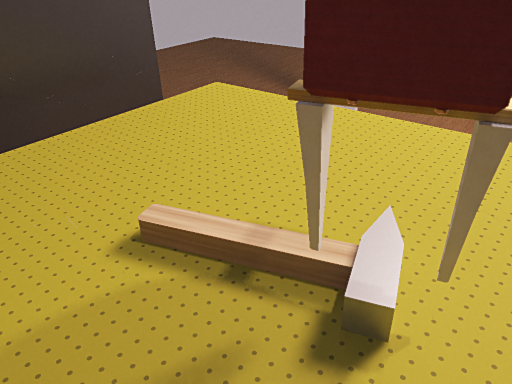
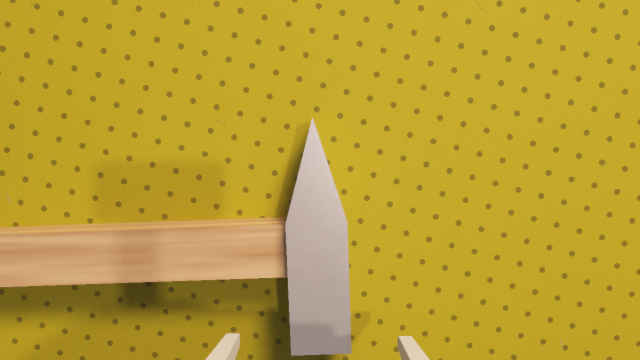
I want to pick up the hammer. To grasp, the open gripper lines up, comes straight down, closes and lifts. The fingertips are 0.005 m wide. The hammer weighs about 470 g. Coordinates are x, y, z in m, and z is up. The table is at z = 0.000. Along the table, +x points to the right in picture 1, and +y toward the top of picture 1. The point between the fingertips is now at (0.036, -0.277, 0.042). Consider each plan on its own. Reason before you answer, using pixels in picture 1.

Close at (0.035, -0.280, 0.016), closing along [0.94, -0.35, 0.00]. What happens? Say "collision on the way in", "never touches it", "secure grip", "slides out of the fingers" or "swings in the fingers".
Open fingertips: (315, 289) and (428, 315)
Their height above the table: 0.016 m
Way in: clear.
The fingers overlap it by 0.011 m from their tips.
Width at the pads: 0.025 m
Once gripped, the pads press on it head-on.
Weight: about 470 g
Center of mass: (362, 268), 0.032 m horizontally from the middle of where it's gripped
The pads can hold that.
Answer: secure grip

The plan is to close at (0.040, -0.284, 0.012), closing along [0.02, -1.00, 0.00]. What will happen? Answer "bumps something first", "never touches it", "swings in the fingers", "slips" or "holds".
Open fingertips: (366, 273) and (398, 358)
Their height above the table: 0.012 m
Way in: a finger hits the hammer at (372, 256).
Answer: bumps something first
